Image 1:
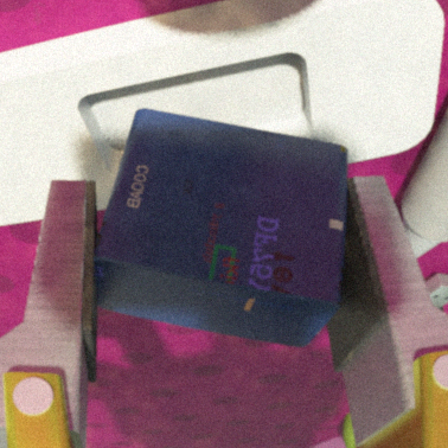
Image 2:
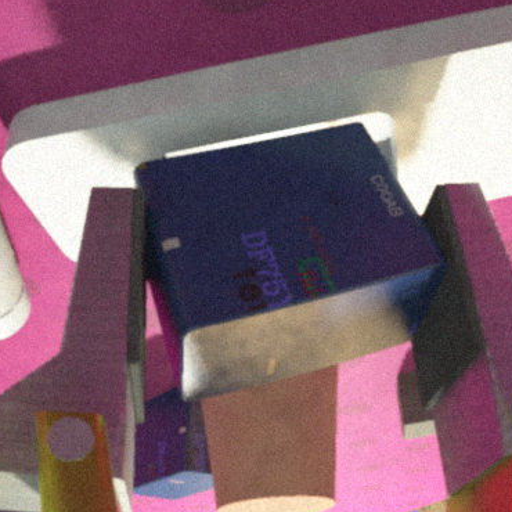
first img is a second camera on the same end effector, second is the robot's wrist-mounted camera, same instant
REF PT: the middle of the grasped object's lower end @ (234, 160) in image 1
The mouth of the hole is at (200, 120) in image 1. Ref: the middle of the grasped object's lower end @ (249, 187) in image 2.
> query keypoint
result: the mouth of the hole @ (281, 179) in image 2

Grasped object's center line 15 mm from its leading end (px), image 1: (221, 239)
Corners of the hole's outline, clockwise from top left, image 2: (147, 157), (393, 109), (400, 197), (187, 236)
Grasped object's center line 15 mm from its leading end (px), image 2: (283, 266)
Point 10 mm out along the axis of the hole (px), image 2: (288, 232)
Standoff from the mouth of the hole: 4.9 mm
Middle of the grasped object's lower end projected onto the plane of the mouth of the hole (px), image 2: (247, 161)
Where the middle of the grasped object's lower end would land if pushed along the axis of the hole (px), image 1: (231, 138)
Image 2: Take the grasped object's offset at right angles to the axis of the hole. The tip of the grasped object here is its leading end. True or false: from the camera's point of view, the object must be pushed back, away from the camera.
True
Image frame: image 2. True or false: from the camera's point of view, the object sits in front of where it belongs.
True
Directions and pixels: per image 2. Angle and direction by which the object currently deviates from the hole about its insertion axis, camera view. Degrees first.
17° clockwise
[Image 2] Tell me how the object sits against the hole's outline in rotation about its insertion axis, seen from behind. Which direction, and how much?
Clockwise, 17 degrees
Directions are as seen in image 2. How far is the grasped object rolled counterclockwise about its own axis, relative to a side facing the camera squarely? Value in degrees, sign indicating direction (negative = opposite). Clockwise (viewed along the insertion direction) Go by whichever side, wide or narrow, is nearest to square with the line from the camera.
-19
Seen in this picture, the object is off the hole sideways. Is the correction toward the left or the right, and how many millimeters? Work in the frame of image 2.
Toward the right, 5.0 mm
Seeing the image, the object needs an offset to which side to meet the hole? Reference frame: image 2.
The right
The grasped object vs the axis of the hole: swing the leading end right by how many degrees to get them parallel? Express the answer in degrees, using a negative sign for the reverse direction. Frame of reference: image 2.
+15
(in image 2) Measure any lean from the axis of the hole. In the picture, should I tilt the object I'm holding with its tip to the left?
No
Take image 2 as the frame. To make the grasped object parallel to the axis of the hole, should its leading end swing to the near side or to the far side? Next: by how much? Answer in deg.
2° to the near side
